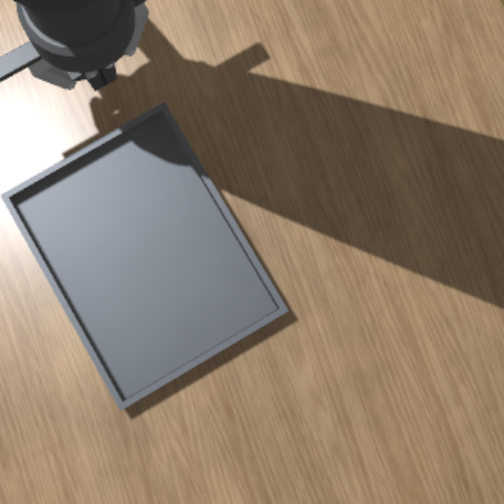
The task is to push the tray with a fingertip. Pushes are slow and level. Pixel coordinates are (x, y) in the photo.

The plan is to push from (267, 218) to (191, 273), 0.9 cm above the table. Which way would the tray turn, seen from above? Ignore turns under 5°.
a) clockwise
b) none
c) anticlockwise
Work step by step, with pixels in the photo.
In the photo, it goes mostly left.
The center of mass is at (143, 254).
The push's line passes below the center of mass.
Pushing left, below the center of mass, turns it clockwise.
Answer: a
